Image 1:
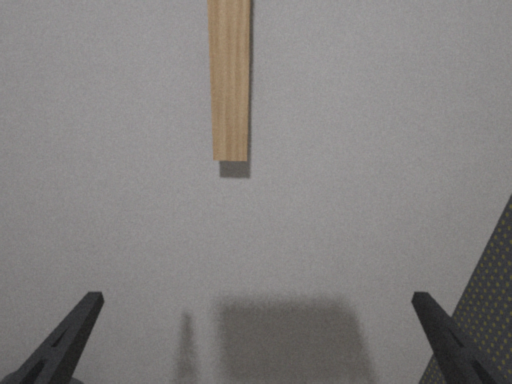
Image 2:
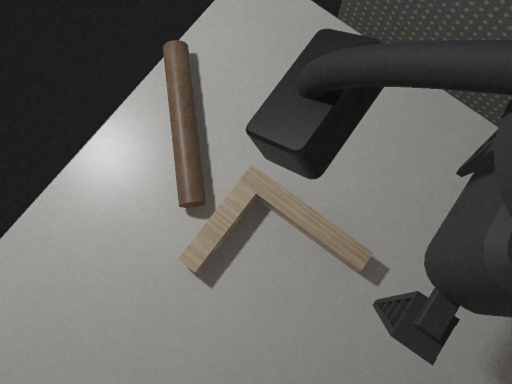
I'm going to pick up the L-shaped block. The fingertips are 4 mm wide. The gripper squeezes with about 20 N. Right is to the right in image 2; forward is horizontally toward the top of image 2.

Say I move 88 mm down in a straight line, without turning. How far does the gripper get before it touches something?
All the way
